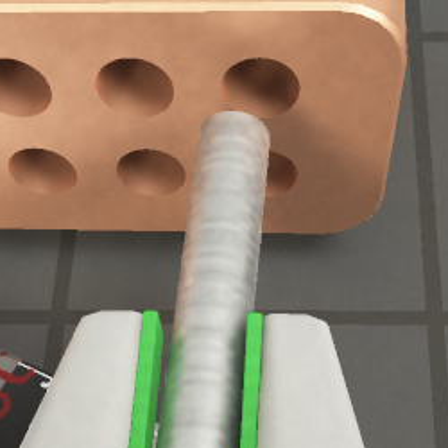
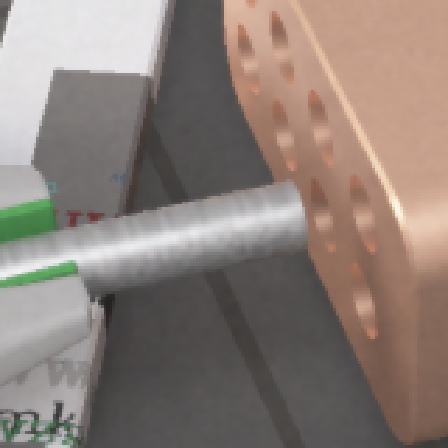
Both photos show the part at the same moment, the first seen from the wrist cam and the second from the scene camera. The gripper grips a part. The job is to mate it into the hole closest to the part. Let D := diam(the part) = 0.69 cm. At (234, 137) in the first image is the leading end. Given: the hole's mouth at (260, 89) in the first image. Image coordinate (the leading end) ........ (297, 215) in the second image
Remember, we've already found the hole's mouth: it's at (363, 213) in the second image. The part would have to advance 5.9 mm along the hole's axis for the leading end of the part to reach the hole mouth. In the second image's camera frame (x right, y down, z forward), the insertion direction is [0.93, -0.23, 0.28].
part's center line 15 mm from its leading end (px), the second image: (145, 248)
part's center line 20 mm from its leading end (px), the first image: (214, 312)
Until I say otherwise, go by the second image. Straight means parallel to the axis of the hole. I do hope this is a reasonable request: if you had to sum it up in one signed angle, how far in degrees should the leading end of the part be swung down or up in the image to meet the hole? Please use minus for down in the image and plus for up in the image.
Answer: +2°
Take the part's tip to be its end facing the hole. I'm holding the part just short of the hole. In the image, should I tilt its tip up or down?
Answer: Up
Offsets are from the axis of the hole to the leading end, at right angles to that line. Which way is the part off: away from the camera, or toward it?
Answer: away
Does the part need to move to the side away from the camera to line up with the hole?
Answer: No
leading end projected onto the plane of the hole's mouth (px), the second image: (355, 200)
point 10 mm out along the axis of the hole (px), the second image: (264, 239)
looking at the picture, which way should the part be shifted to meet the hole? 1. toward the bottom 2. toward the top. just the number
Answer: 1
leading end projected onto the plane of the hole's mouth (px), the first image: (238, 91)
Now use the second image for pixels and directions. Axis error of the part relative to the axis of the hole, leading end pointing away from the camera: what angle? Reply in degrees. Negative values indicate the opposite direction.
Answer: 0
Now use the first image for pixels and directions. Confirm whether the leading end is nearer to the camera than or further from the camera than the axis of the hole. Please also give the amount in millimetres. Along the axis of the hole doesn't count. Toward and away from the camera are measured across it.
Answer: 0 mm
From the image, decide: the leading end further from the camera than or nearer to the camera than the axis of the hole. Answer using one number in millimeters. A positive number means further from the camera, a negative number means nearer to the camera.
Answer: 0
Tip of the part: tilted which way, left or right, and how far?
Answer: 2° to the right
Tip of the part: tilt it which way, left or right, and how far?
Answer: 2° to the left
